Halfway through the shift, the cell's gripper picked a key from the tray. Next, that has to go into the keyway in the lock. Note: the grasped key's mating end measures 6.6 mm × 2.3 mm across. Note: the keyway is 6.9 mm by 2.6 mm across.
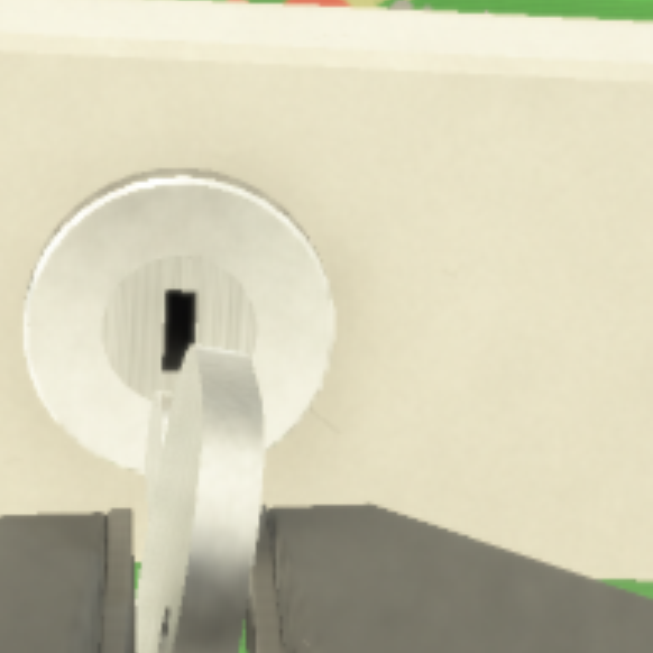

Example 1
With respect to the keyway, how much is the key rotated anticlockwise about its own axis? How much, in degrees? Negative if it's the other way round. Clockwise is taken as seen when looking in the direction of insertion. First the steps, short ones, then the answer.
Across its tip, its midline runs from (151, 405) to (182, 410)
Matched to the keyway, that would run from (151, 407) to (182, 408)
So it's rolled about 7° clockwise
So: -7
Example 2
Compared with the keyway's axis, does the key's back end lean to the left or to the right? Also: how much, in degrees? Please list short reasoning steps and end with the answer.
Tip at (166, 408)
30 mm back along its center line: (184, 565)
If it were straight, that would be at (176, 584)
The difference has a component of 8.8 px to the right
At about 16.92 px/mm, that's 8.8 / 16.92 = 0.5 mm
Its back end leans asin(0.5 / 30) = 1° that way, so its tip points to the left
So: right, 1 degree
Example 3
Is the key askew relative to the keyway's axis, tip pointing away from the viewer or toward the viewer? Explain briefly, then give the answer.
Tip at (166, 408)
30 mm back along its center line: (184, 565)
If it were straight, that would be at (176, 584)
The difference has a component of 18.0 px toward the viewer
At about 15.98 px/mm, that's 18.0 / 15.98 = 1.1 mm
Its back end leans asin(1.1 / 30) = 2° that way, so its tip points away from the viewer
So: away
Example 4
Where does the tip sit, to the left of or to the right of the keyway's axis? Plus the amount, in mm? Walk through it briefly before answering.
Tip at (166, 408), keyway at (179, 331)
Gap along the axis ≈ 13.9 mm
Pushed straight in, it lands at (163, 348)
Its miss has a component of 17.2 px to the left
Scale that way ≈ 12.32 px/mm
Offset = 17.2 / 12.32 = 1.4 mm
So: left, 1.4 mm
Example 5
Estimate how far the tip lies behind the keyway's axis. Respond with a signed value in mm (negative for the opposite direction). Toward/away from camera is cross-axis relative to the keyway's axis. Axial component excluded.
+1.4
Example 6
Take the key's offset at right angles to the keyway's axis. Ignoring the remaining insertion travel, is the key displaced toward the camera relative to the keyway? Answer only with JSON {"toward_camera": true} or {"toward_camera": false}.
{"toward_camera": false}
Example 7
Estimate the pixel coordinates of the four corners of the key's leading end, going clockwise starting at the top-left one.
(153, 392), (184, 397), (179, 423), (149, 418)
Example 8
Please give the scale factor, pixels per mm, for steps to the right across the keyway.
12.3
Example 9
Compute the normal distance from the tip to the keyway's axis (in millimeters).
2.0 mm
